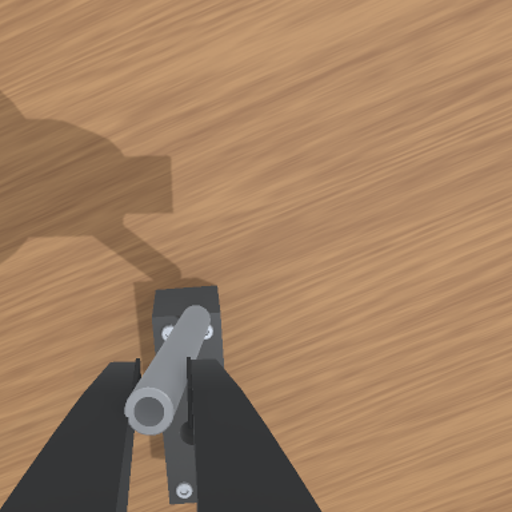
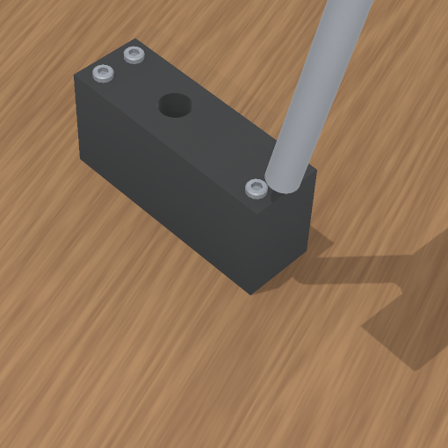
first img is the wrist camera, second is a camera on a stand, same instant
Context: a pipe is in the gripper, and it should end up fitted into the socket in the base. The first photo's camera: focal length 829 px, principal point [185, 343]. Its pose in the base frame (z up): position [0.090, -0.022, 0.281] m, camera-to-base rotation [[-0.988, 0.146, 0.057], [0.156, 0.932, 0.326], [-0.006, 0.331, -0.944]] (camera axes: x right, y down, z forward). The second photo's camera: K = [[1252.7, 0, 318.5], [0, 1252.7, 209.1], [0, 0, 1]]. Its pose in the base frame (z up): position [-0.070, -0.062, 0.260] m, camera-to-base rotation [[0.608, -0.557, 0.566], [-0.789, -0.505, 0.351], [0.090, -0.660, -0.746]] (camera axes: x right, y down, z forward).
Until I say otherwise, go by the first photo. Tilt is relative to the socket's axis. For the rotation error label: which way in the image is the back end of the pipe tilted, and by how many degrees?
Left, 5°
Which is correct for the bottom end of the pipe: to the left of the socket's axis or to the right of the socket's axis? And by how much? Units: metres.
Right, 0.0013 m
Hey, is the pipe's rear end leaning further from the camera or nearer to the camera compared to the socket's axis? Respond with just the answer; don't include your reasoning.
Nearer
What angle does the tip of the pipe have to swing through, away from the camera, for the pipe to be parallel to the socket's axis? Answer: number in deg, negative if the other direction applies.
-9
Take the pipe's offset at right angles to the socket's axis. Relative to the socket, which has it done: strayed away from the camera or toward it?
toward
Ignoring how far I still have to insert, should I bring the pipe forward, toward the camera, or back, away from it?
I should bring it back.
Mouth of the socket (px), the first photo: [193, 432]
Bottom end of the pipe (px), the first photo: [196, 319]
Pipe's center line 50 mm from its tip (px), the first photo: [180, 350]
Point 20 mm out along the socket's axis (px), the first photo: [193, 460]
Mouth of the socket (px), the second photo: [175, 105]
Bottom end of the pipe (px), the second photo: [282, 178]
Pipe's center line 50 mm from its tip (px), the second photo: [338, 32]
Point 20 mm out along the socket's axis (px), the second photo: [175, 46]
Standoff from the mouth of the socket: 0.0074 m
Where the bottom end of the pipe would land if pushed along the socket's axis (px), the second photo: [280, 199]
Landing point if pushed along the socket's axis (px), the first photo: [195, 312]
